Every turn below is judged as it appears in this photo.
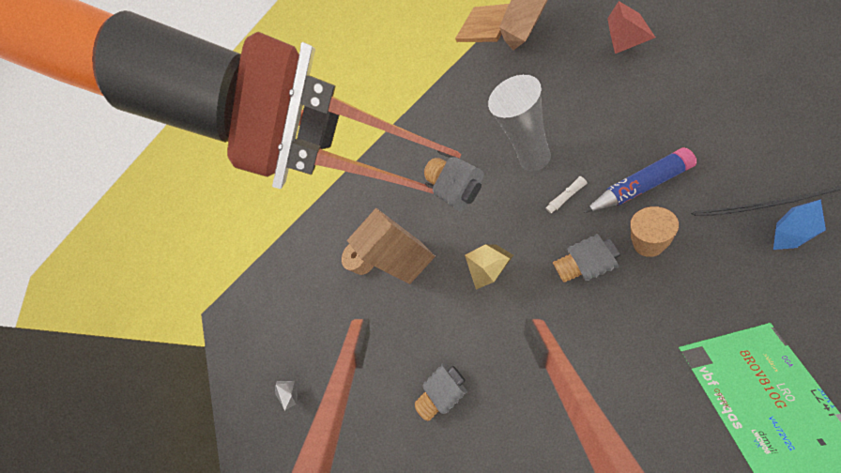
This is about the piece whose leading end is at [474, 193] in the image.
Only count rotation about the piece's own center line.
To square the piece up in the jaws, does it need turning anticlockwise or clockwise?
Anticlockwise

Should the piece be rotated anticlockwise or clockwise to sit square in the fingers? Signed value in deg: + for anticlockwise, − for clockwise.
11
